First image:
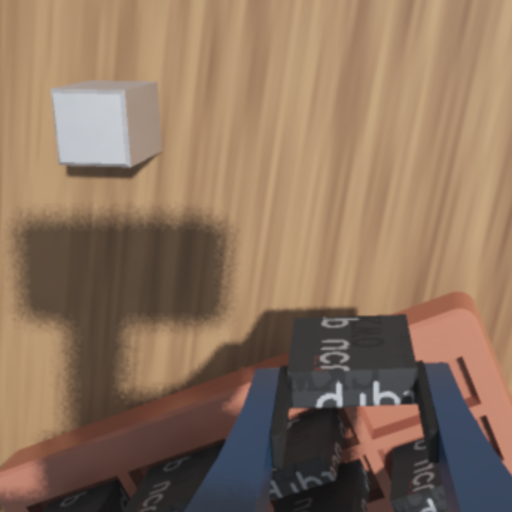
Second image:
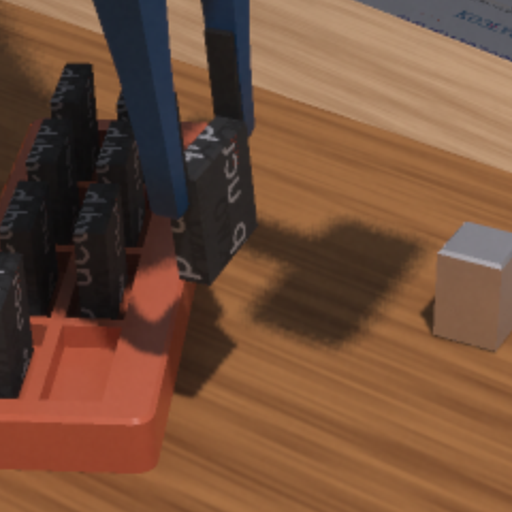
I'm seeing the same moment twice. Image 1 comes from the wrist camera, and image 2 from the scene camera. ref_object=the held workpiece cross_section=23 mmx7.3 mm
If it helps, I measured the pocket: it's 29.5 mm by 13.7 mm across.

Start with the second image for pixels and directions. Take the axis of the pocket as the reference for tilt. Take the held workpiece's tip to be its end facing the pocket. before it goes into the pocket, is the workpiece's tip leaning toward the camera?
no
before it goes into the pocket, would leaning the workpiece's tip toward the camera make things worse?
no
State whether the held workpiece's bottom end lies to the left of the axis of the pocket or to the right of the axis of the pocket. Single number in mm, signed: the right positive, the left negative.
32
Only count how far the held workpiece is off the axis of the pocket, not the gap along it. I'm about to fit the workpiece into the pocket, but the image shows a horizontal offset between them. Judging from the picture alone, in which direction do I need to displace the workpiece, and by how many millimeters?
Left, 32 mm.
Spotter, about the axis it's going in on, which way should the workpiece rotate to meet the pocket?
Counterclockwise
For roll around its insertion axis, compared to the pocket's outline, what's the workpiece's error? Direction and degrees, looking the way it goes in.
Clockwise 21°
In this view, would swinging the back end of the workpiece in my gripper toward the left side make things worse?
Yes
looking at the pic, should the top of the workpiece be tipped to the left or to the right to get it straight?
right
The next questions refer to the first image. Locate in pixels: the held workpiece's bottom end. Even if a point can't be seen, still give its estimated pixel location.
(350,331)
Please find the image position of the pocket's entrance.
(416,399)
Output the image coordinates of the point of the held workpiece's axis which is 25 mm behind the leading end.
(352,384)
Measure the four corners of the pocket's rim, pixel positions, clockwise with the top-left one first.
(351,394), (462,356), (481,403), (372,440)
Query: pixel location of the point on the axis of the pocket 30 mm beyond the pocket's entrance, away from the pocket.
(413,459)
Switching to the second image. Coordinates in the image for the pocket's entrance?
(81,362)
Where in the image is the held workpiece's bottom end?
(219,255)
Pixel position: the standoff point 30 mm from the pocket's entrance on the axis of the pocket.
(69,245)
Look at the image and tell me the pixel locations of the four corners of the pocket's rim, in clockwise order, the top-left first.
(62,325), (121,327), (102,402), (38,400)
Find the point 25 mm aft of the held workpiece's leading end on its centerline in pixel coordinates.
(206,154)
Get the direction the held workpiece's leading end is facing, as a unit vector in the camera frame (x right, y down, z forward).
[0.04, 0.73, 0.68]
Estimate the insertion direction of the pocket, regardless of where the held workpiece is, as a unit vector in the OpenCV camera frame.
[-0.02, 0.79, 0.61]
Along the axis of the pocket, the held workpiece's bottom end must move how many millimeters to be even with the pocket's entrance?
28 mm
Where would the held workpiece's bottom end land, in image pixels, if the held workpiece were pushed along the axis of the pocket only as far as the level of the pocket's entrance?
(224,363)
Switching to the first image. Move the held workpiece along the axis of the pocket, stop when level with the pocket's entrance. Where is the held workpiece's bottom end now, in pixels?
(361,288)
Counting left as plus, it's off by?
17 mm
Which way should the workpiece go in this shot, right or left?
It should go right.
